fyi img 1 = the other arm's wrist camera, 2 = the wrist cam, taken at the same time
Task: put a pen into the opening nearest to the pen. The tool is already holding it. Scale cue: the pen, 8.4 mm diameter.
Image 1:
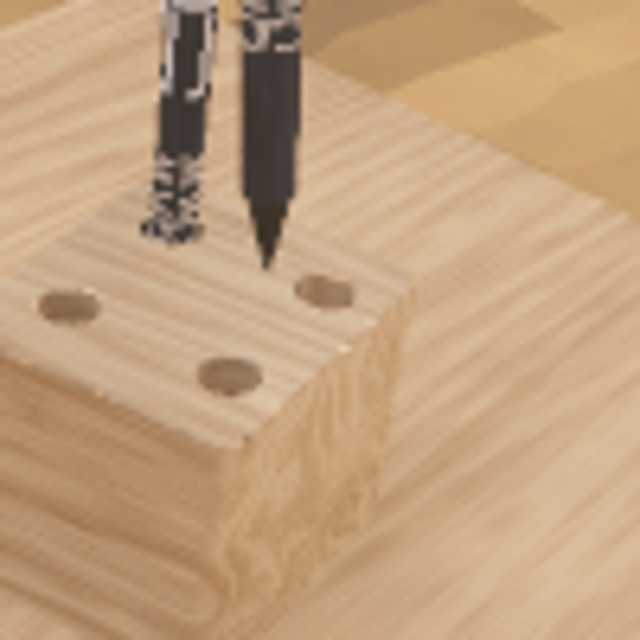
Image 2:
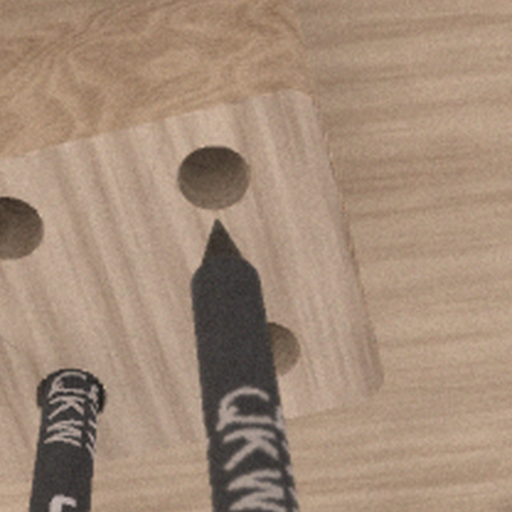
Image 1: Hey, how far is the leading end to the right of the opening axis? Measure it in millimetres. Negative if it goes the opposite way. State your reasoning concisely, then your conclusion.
Leading end at (267, 271), opening at (228, 374)
Gap along the axis ≈ 22.1 mm
Pushed straight in, it lands at (252, 390)
Its miss has a component of 25.4 px to the right
Scale that way ≈ 6.44 px/mm
Offset = 25.4 / 6.44 = 3.9 mm
Answer: 3.9
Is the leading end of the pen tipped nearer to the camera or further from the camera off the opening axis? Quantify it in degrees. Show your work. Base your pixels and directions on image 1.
Leading end at (267, 271)
30 mm back along its center line: (270, 89)
If it were straight, that would be at (289, 92)
The difference has a component of 2.2 px further from the camera
At about 3.24 px/mm, that's 2.2 / 3.24 = 0.7 mm
Its tail end leans asin(0.7 / 30) = 1° that way, so its leading end points nearer to the camera
Answer: Nearer, 1 deg
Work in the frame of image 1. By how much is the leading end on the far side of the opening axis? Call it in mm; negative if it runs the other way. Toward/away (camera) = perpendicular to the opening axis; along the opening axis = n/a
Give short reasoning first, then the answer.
Image 1: leading end at (267, 271), opening at (228, 374)
Image 2: leading end at (217, 221), opening at (213, 179)
Let g be the gap along the axis, d the offset away from image 1's camera, and s the offset to the right in image 1
s ≈ 3.9 mm
In image 1 it looks 15.9 mm out along the axis: 0.81 g + 0.59 d = 15.9
In image 2 it looks 0.1 mm across the axis (right is positive): -0.77 d - 0.63 s = 0.1
Solving: g = 22.0 mm, d = -3.3 mm
Answer: -3.3
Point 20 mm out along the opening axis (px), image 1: (240, 267)
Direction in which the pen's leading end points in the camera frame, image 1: [-0.01, 0.73, 0.69]
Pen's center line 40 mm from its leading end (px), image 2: (245, 434)
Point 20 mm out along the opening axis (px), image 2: (218, 249)
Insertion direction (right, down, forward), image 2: [-0.08, -0.46, 0.88]
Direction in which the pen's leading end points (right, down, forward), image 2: [-0.12, -0.53, 0.84]
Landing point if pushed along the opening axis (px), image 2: (212, 146)
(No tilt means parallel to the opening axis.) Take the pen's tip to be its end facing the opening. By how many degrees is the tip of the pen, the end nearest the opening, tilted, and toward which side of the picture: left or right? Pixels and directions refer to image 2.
2° to the left
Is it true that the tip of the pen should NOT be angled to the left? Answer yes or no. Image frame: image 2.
yes
